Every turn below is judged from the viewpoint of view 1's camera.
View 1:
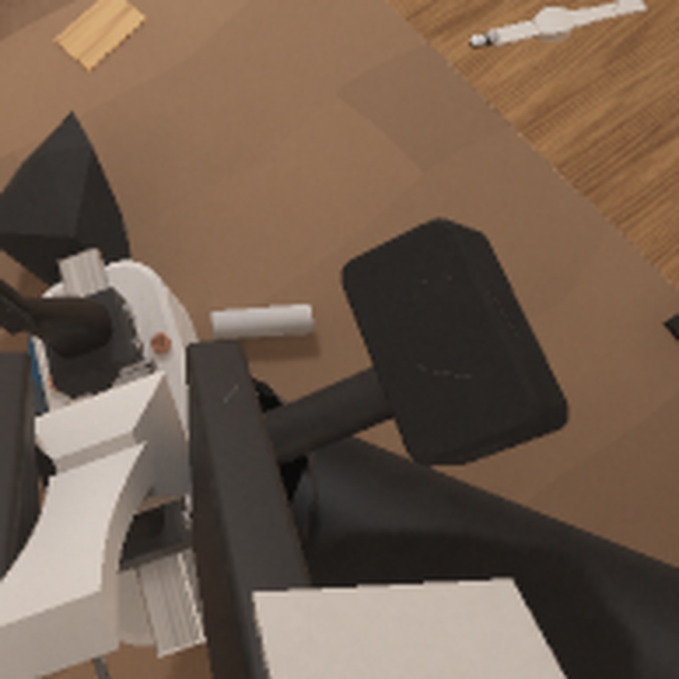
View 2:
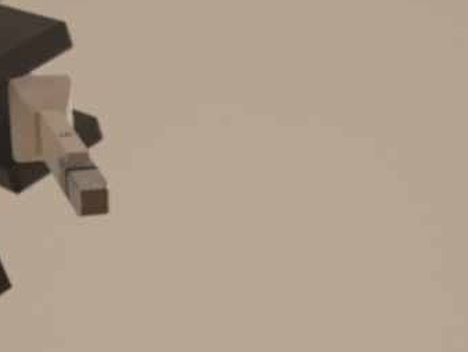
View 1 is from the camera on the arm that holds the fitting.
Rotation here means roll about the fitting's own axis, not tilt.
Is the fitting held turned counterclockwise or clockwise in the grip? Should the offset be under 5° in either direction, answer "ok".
counterclockwise
